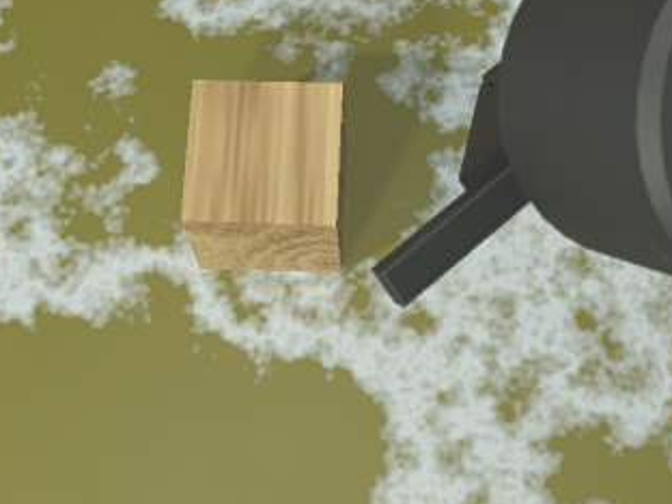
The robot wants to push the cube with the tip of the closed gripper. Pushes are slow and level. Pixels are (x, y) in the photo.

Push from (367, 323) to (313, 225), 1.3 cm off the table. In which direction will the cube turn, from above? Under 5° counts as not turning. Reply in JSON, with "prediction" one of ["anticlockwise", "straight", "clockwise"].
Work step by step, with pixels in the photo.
In the photo, it goes mostly up.
The center of mass is at (269, 178). Projected to the push's height, it's at (271, 189).
The push's line passes right of the center of mass.
Pushing up, right of the center of mass, turns it counterclockwise.
Answer: {"prediction": "anticlockwise"}
